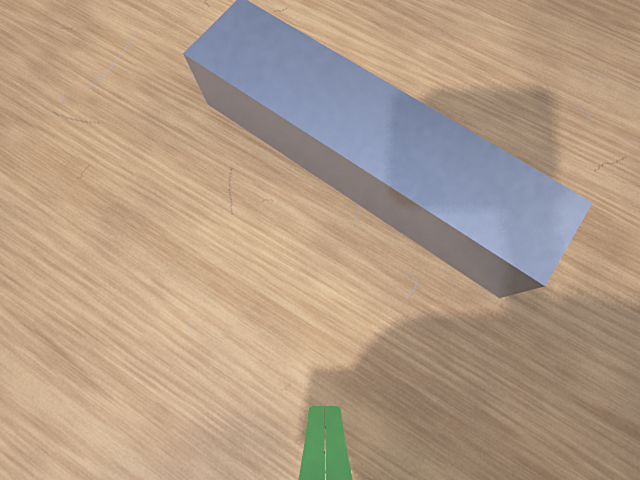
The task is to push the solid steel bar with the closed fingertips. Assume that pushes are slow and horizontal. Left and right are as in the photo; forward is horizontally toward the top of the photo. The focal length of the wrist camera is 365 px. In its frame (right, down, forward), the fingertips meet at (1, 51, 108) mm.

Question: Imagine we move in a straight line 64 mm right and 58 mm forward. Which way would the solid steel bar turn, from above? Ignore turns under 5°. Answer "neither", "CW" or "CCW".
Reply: CCW
